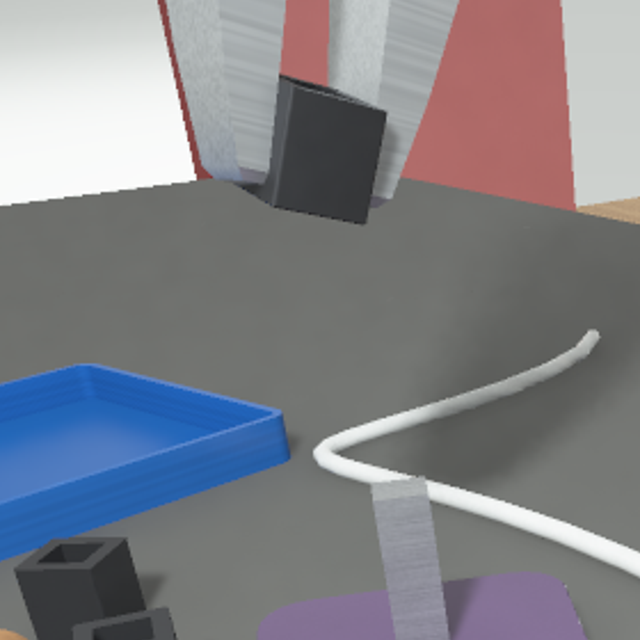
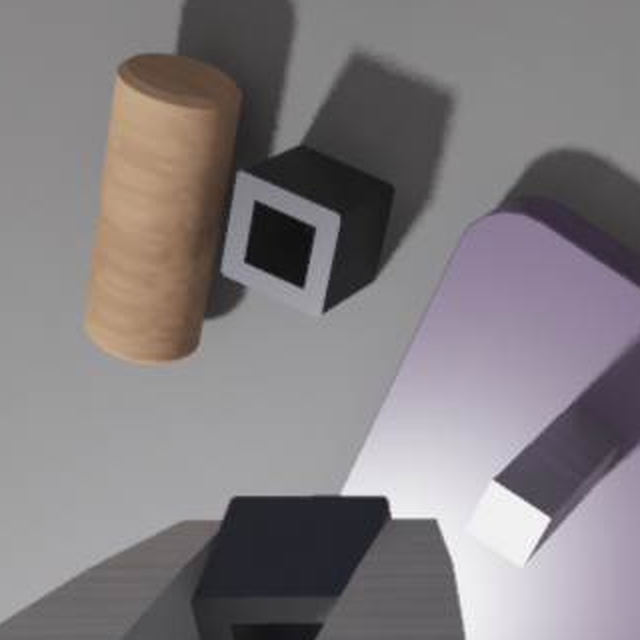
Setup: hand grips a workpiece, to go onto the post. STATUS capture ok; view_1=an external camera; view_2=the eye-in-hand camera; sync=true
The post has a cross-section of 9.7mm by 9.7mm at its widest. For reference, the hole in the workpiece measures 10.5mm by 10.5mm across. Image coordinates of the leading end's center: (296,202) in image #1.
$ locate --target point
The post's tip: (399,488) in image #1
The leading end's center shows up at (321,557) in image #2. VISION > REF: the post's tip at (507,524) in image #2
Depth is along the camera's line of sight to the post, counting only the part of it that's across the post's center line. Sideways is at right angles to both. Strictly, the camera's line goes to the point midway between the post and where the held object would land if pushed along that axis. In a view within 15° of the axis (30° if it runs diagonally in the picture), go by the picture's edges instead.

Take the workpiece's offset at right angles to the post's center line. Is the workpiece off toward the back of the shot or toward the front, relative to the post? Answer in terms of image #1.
Toward the back
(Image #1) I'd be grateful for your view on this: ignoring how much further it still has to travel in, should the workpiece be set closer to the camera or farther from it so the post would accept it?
closer
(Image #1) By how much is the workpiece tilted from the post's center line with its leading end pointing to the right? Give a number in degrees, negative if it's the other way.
-20
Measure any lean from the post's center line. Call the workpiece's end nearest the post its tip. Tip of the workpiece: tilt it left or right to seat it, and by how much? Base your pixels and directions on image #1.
Right by 20°
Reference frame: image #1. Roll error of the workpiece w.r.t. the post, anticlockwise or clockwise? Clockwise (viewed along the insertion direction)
Anticlockwise
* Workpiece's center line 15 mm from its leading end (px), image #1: (312,105)
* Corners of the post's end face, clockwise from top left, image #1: (371,483), (425,476), (428,494), (372,501)
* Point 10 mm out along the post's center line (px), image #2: (476,556)
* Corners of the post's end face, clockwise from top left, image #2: (491,480), (550,518), (521,568), (464,530)
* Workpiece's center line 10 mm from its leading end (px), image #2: (304,615)
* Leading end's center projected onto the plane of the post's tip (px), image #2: (491,408)
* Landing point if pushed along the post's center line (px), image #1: (344,469)
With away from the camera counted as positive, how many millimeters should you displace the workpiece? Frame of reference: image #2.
11.6 mm
